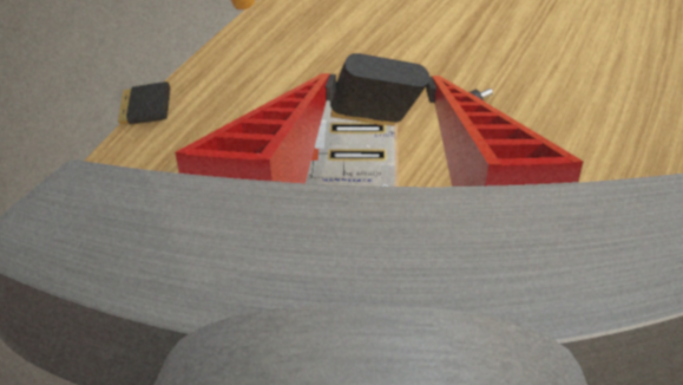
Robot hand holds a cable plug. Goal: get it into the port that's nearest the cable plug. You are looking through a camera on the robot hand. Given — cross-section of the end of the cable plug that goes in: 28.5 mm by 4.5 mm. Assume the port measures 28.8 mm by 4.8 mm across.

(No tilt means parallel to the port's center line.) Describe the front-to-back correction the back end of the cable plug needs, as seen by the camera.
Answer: Leaning away from the camera

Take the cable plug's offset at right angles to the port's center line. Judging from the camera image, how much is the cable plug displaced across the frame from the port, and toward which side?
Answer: 4.4 mm toward the right

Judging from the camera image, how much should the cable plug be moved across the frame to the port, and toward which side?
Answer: 4.4 mm toward the left

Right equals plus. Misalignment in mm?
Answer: 4.4 mm

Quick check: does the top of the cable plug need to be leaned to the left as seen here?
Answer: Yes.

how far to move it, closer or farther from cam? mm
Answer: farther, 2.7 mm

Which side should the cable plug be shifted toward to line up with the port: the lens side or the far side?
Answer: the far side

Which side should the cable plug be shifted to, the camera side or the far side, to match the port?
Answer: The far side, 2.7 mm.
